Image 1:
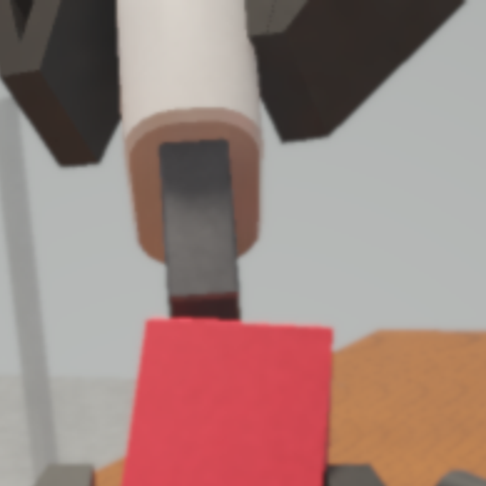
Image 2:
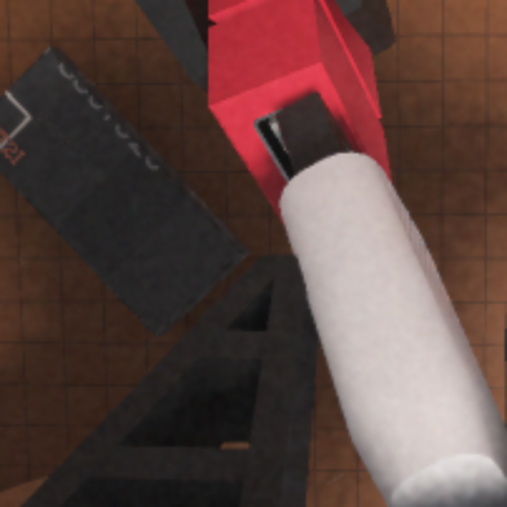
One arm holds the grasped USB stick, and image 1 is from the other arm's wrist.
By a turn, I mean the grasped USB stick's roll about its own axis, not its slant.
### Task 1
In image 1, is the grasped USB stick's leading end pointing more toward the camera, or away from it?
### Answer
Toward
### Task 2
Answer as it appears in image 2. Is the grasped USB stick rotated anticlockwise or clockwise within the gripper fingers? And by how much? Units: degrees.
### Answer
24° anticlockwise
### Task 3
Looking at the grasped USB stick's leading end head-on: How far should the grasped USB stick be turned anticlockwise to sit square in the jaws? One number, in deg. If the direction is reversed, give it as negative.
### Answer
24
